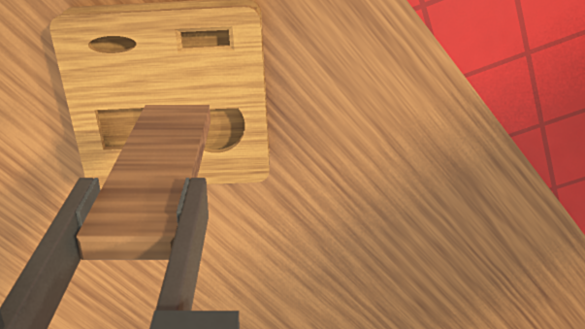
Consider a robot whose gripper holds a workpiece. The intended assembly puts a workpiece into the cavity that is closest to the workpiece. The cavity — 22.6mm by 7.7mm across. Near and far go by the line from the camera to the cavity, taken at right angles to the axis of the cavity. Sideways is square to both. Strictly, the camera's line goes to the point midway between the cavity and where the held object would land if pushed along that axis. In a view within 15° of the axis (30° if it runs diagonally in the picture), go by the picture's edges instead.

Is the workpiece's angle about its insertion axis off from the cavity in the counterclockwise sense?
No.
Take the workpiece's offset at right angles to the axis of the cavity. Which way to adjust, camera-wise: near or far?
Near.
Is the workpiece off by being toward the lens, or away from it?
Away from the lens, 1.0 mm.
